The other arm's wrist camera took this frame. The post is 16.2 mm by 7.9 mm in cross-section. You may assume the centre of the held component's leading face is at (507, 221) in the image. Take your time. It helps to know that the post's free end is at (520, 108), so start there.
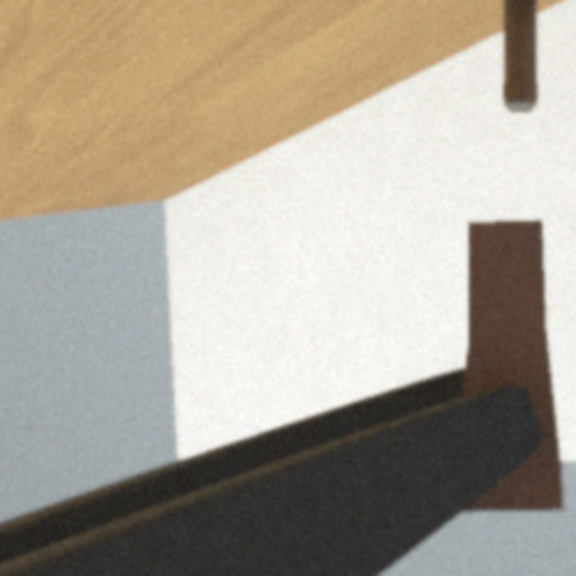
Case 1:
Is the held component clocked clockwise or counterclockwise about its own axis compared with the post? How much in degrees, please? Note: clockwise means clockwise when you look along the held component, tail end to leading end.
2° counterclockwise

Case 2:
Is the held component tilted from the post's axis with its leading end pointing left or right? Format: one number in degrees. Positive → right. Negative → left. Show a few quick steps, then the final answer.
Leading end at (507, 221)
30 mm back along its center line: (510, 383)
If it were straight, that would be at (506, 383)
The difference has a component of 3.9 px right
At about 5.09 px/mm, that's 3.9 / 5.09 = 0.8 mm
Its tail end leans asin(0.8 / 30) = 2° that way, so its leading end points left
Answer: -2

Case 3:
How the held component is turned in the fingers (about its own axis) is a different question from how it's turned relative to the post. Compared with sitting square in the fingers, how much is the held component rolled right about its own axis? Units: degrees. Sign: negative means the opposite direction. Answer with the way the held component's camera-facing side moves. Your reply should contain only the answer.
-8

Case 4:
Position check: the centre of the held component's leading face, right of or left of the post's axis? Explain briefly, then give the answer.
Leading end at (507, 221), post at (520, 108)
Gap along the axis ≈ 23.7 mm
Pushed straight on, it lands at (508, 109)
Its miss has a component of 11.8 px left
Scale that way ≈ 4.48 px/mm
Offset = 11.8 / 4.48 = 2.6 mm
Answer: left
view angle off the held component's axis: 88°
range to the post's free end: 15.4 cm
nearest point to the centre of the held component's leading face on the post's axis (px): (520, 221)
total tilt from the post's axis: 1°
